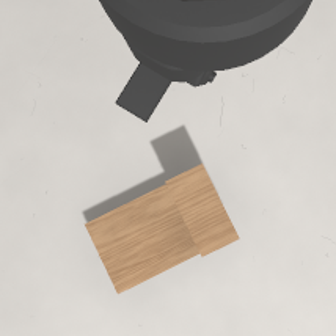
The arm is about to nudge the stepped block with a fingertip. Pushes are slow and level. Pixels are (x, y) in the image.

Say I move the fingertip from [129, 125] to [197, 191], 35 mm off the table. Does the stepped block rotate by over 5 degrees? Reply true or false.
true
